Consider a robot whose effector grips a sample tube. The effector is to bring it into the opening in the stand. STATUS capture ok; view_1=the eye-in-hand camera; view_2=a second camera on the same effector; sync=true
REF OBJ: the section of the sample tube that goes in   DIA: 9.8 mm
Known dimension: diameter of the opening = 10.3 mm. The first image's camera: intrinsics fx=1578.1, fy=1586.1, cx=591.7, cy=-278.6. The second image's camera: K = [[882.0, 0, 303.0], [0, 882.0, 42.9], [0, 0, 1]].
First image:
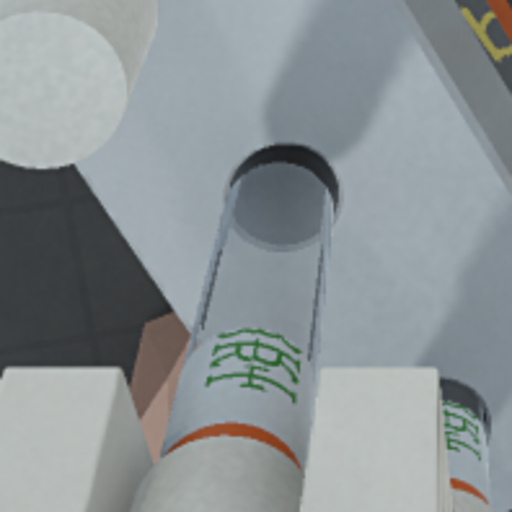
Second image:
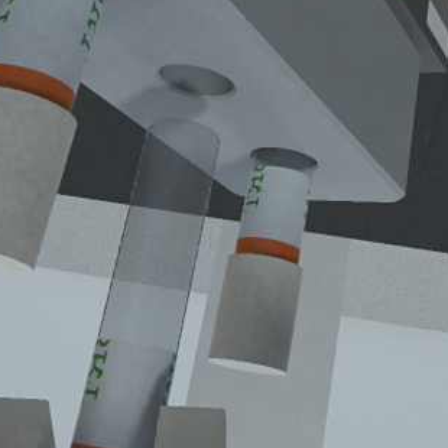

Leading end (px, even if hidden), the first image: (279, 208)
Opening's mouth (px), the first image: (283, 197)
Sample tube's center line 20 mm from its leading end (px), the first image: (257, 331)
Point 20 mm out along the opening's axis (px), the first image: (266, 315)
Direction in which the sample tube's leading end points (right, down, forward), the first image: [-0.11, -0.17, 0.98]
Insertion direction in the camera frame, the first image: [-0.12, -0.19, 0.98]
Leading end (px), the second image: (185, 130)
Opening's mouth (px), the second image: (195, 82)
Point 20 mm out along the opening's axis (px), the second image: (161, 228)
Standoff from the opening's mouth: 6 mm
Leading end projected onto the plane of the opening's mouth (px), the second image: (195, 88)
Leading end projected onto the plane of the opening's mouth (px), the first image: (284, 176)
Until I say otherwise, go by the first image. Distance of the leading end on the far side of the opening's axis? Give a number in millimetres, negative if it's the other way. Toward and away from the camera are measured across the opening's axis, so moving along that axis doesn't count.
-2
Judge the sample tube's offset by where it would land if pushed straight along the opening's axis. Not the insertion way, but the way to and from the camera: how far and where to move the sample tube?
2 mm farther from the camera
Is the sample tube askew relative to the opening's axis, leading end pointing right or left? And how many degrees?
1° right
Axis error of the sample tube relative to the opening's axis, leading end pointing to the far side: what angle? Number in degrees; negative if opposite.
1
